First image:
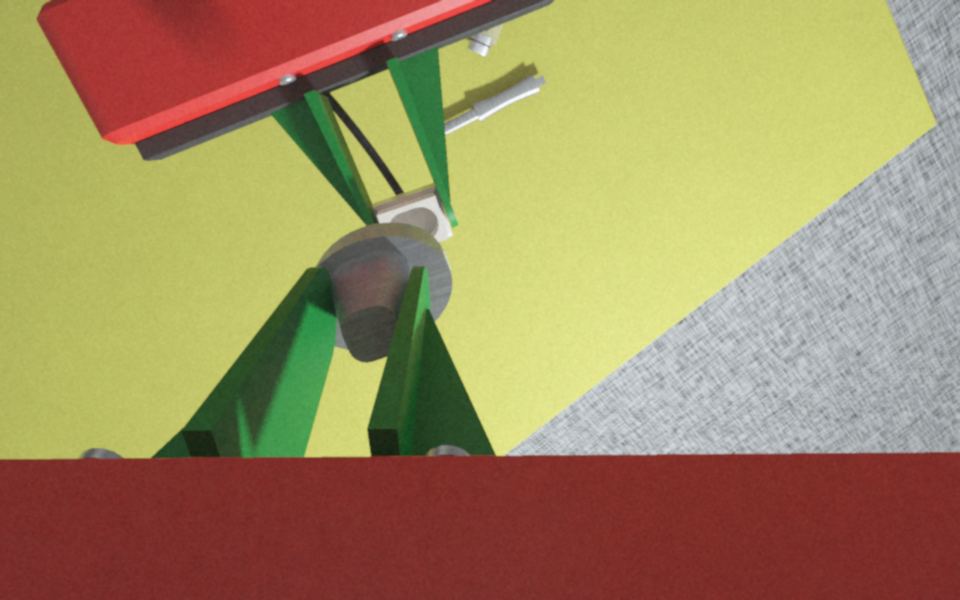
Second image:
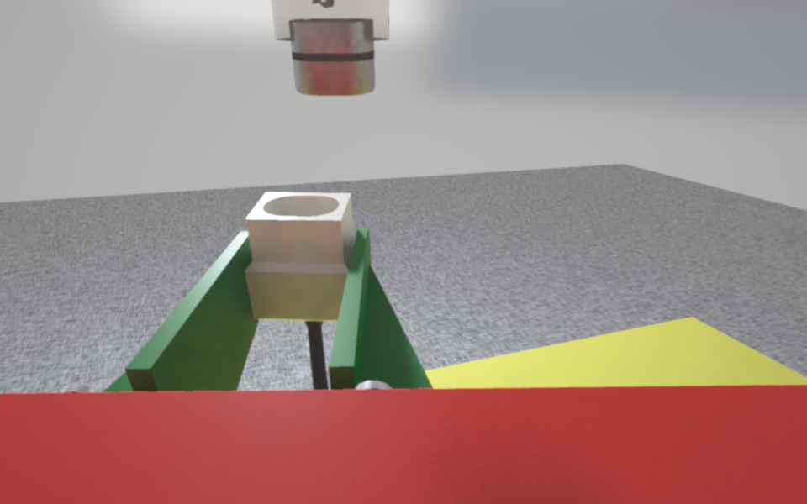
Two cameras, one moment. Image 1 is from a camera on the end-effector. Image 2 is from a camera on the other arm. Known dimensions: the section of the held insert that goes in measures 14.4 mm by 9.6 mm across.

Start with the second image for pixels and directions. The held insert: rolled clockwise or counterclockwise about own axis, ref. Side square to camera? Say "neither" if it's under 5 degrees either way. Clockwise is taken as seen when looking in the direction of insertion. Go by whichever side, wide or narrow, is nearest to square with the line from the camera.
Clockwise

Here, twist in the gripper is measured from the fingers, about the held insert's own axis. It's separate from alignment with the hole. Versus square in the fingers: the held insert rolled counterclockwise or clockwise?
Counterclockwise

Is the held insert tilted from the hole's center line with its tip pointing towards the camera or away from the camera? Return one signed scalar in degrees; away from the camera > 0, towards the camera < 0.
0

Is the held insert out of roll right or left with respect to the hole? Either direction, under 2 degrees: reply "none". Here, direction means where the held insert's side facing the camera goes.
none

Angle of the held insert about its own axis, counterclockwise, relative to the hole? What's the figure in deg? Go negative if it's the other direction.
0

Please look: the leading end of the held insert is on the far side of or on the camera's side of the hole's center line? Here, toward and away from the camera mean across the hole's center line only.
Camera's side

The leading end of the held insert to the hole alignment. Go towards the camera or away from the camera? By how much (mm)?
Away, 2.4 mm
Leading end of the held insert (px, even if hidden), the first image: [383, 250]
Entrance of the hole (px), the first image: [413, 227]
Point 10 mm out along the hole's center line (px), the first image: [414, 232]
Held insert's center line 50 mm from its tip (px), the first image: [376, 304]
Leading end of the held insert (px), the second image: [335, 90]
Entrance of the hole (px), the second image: [301, 205]
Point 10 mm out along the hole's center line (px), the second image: [295, 158]
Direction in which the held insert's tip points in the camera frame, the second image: [0.00, 0.88, 0.48]
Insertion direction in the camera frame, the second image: [0.01, 0.88, 0.48]
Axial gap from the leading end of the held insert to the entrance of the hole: 23.0 mm
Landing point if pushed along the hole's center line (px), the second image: [343, 206]
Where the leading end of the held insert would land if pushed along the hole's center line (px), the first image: [385, 235]
